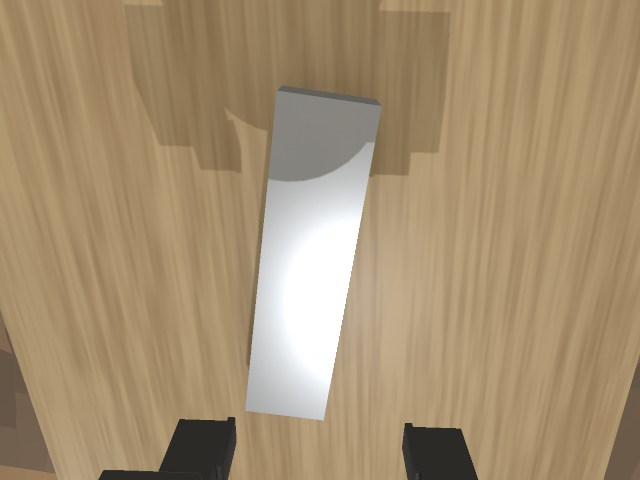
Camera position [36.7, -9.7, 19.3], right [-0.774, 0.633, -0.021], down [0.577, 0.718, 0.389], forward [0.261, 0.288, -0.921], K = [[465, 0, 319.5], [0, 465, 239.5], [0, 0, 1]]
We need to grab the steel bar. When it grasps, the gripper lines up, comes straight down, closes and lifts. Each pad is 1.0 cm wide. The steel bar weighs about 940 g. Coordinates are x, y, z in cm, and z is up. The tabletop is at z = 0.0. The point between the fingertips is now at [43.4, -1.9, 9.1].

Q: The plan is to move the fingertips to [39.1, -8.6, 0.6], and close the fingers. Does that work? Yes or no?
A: No

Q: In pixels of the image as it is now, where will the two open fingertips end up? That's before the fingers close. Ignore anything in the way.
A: [240, 108] and [363, 111]

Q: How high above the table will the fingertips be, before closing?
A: 0.6 cm

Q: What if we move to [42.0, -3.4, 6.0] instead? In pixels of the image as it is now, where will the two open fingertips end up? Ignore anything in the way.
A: [252, 311] and [397, 316]

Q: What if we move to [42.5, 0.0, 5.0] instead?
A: [307, 365] and [435, 369]
